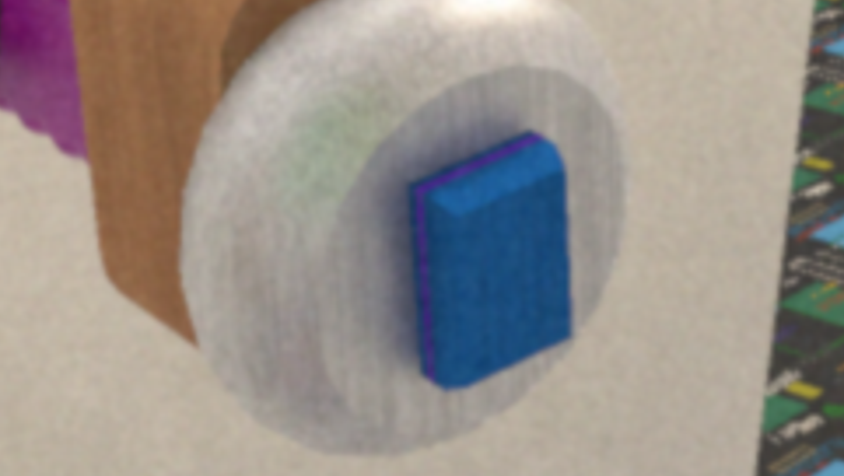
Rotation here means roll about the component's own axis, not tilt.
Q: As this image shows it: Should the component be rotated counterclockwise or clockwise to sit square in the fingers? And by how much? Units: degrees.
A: clockwise, 14 degrees
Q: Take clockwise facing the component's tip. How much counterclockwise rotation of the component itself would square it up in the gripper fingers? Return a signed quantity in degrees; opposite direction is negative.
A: -14
